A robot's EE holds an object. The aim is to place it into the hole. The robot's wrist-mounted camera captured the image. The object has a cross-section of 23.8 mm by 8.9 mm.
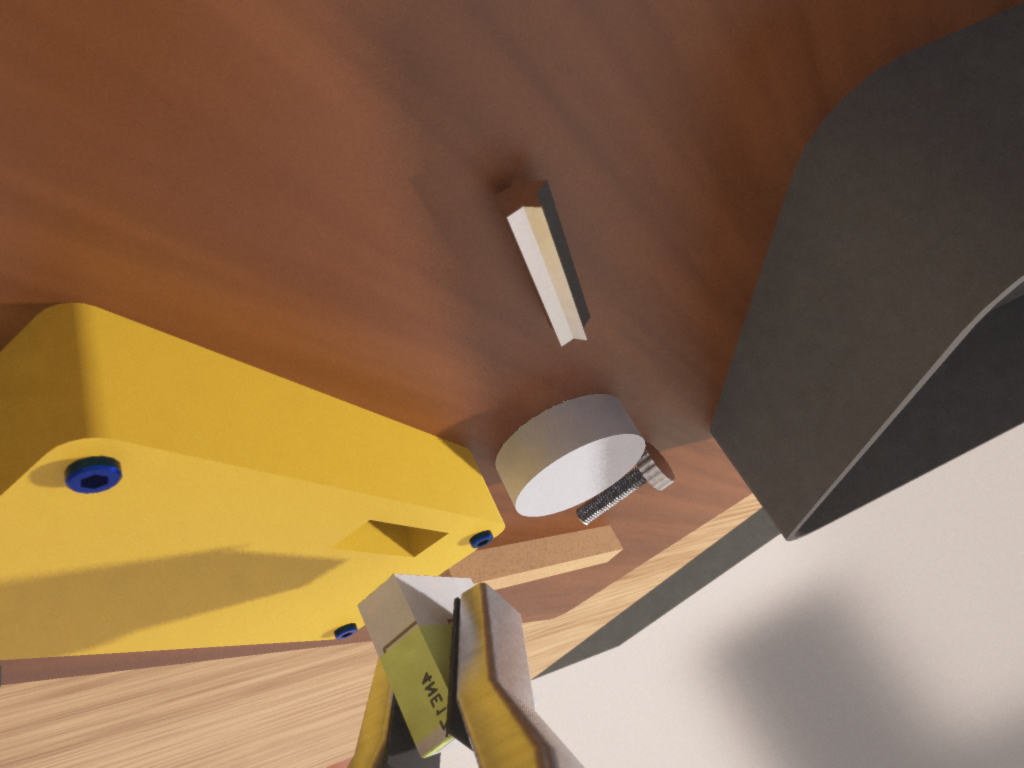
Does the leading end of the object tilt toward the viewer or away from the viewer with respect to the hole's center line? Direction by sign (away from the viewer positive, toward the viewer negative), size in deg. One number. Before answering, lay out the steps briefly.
If it were straight, the object would be seen about 73° from end-on
It's seen about 70° from end-on
Its rear end leans 73 - 70 = 3° toward the viewer, so its leading end points away from the viewer
Answer: 3

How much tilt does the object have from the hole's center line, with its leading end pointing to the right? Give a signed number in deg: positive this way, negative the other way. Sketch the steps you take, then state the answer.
Leading end at (417, 589)
10 mm back along its center line: (441, 639)
If it were straight, that would be at (437, 643)
The difference has a component of 5.3 px to the right
At about 5.97 px/mm, that's 5.3 / 5.97 = 0.9 mm
Its rear end leans asin(0.9 / 10) = 5° that way, so its leading end points to the left
Answer: -5

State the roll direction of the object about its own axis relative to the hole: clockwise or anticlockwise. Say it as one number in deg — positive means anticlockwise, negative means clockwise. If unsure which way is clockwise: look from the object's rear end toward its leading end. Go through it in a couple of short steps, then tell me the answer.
Across its leading end, its midline runs from (400, 604) to (435, 575)
Matched to the hole, that would run from (400, 604) to (435, 575)
So it's rolled about 0°
Answer: 0

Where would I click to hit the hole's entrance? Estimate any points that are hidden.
(394, 540)

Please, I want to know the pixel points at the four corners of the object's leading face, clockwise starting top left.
(356, 604), (393, 572), (470, 577), (437, 604)

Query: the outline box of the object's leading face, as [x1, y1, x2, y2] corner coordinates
[356, 572, 470, 604]

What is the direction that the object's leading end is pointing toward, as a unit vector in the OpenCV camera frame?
[-0.49, -0.70, 0.52]

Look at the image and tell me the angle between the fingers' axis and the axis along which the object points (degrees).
37°

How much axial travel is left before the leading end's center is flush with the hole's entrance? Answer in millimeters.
10.5 mm

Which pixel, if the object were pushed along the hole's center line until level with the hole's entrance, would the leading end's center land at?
(398, 538)
